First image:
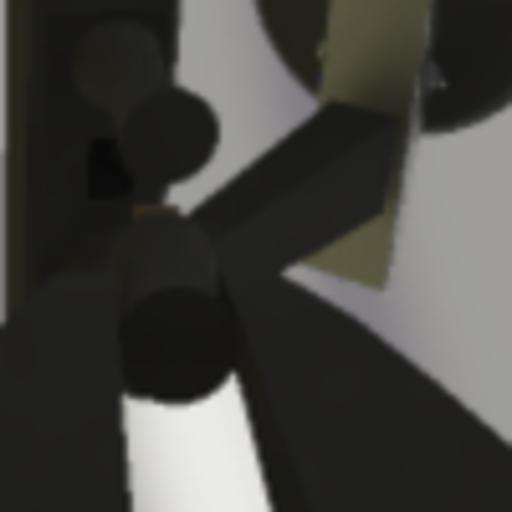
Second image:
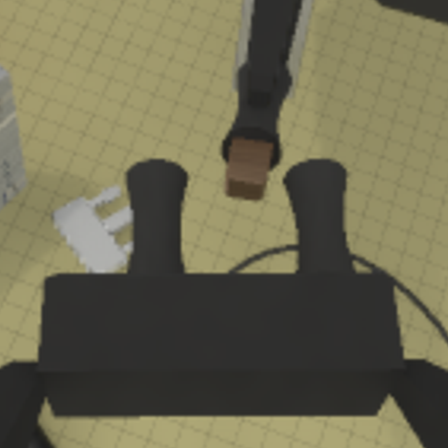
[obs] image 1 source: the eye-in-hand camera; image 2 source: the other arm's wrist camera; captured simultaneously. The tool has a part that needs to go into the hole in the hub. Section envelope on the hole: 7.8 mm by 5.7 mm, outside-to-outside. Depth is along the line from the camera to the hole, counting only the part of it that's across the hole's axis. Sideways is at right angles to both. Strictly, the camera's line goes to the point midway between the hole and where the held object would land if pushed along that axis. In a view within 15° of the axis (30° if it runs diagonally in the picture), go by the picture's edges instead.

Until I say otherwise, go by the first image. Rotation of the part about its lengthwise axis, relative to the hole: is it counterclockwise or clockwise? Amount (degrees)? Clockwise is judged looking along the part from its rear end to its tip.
2° counterclockwise
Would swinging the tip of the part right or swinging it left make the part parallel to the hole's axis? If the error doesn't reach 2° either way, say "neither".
left
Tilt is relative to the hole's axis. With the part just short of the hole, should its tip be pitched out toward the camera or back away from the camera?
Out toward the camera
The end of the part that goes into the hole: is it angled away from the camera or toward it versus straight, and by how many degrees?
Away from the camera, 15°
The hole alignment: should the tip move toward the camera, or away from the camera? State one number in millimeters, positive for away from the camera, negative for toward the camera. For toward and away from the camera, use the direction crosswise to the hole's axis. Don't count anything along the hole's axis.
1.1
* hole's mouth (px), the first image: (111, 168)
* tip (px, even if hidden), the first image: (155, 233)
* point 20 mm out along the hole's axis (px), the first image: (157, 248)
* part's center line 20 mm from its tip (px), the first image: (168, 299)
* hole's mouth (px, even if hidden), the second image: (241, 293)
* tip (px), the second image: (244, 190)
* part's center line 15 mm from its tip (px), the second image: (254, 134)
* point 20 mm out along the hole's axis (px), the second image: (236, 185)
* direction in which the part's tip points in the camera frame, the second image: [-0.17, 0.75, -0.63]
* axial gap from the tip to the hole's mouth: 18.9 mm
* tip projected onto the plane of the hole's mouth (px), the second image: (250, 293)
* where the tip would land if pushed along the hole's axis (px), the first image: (112, 158)
